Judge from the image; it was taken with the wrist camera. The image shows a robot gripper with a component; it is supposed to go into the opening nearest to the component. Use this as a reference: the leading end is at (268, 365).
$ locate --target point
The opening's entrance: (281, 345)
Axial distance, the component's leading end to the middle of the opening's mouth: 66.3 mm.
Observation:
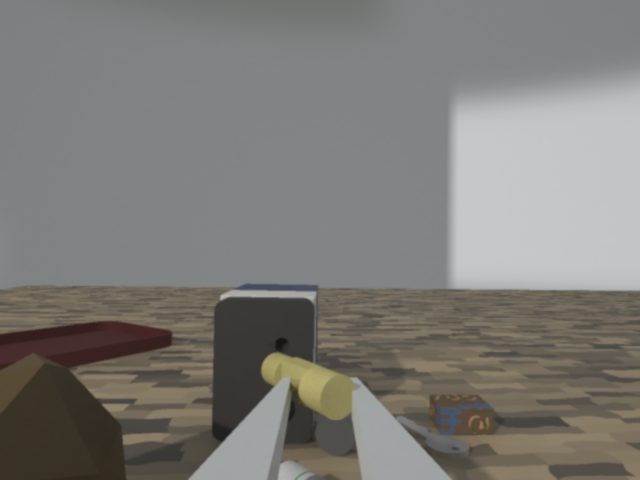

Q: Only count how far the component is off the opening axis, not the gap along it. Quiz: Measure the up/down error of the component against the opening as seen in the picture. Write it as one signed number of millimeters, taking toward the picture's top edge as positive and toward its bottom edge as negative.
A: +6.3 mm

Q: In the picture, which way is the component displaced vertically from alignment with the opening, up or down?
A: Up

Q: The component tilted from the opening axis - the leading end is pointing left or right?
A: left

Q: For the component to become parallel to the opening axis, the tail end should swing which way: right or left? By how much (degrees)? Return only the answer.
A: 32 degrees left

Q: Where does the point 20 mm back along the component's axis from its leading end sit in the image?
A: (293, 376)

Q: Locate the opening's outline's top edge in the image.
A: (281, 337)

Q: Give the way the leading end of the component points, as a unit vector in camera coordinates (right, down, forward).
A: [-0.52, 0.04, 0.85]

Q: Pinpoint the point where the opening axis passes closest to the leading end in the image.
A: (264, 381)

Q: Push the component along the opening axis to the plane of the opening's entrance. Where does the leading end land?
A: (284, 333)

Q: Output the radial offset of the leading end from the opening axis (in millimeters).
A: 6.5
